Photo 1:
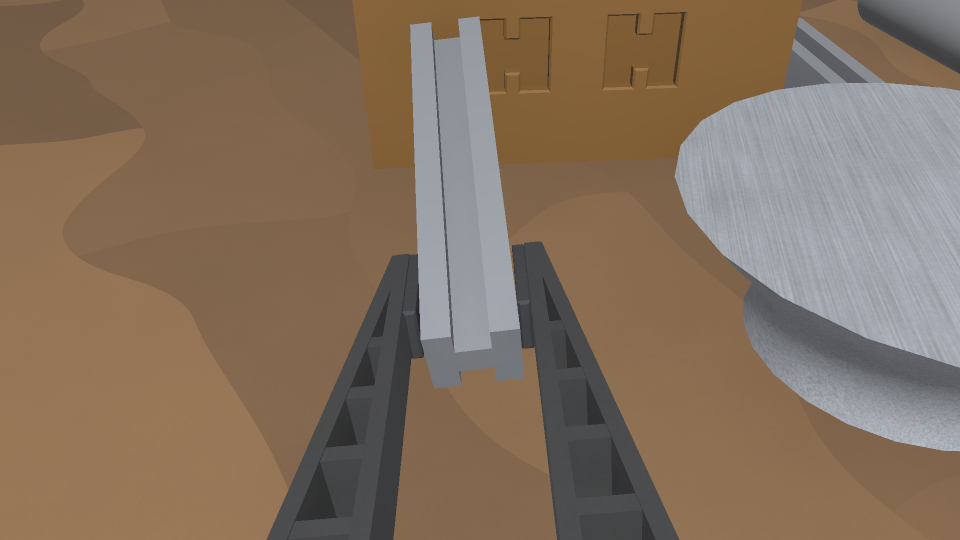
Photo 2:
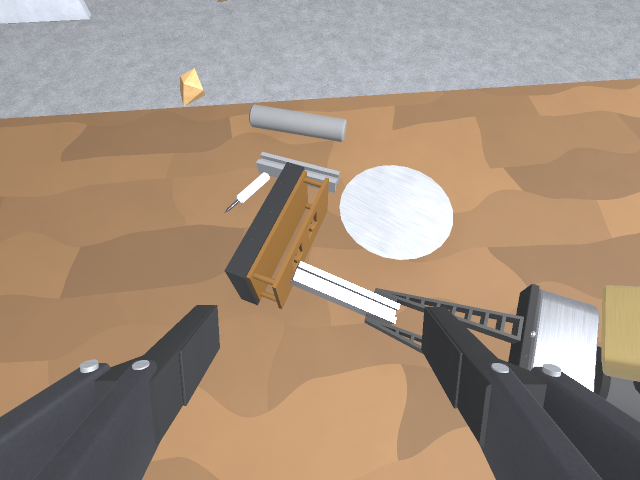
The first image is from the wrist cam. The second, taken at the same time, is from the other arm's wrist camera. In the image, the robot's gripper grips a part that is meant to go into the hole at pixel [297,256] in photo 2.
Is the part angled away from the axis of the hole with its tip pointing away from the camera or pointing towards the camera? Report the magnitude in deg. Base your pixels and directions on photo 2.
Towards, 15°

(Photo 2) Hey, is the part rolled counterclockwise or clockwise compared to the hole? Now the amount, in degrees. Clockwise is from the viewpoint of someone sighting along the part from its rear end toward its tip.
Counterclockwise, 4°

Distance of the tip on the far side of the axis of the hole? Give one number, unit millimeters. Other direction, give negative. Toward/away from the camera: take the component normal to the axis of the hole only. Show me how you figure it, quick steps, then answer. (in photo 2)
Photo 2: tip at (295, 272), hole at (297, 256)
Photo 1: tip at (448, 49), hole at (512, 57)
Let g be the gap along the axis, d the offset away from photo 2's camera, and s the offset downward in photo 2
s ≈ 13.4 mm
In photo 2 it looks 2.3 mm out along the axis: 0.98 g + 0.22 d - 0.01 s = 2.3
In photo 1 it looks -4.6 mm out along the axis: 0.37 g + 0.91 d + 0.21 s = -4.6
Solving: g = 4.7 mm, d = -10.1 mm
=> -10.1

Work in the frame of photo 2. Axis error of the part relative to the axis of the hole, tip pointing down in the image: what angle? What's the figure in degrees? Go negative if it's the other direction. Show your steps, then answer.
Tip at (295, 272)
50 mm back along its center line: (350, 296)
If it were straight, that would be at (353, 294)
The difference has a component of 3.6 px down in the image
At about 1.24 px/mm, that's 3.6 / 1.24 = 2.9 mm
Its rear end leans asin(2.9 / 50) = 3° that way, so its tip points up in the image
=> -3
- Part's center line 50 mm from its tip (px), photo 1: (461, 195)
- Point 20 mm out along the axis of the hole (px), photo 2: (319, 264)
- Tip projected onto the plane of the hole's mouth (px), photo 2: (289, 270)
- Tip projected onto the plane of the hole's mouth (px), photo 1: (448, 43)

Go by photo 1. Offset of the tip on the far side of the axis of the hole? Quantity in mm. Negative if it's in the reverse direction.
-5.0

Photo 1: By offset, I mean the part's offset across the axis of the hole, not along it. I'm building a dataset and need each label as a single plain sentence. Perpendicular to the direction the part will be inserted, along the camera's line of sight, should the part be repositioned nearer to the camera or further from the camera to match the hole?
It should be repositioned further from the camera.
